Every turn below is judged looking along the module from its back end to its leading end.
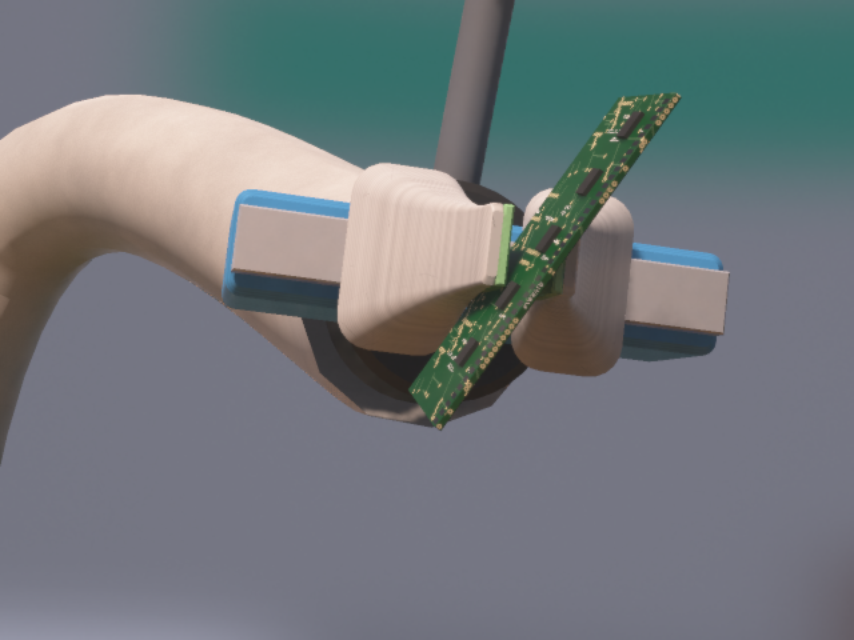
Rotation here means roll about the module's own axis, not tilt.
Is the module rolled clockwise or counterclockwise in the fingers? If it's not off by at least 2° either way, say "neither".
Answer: counterclockwise
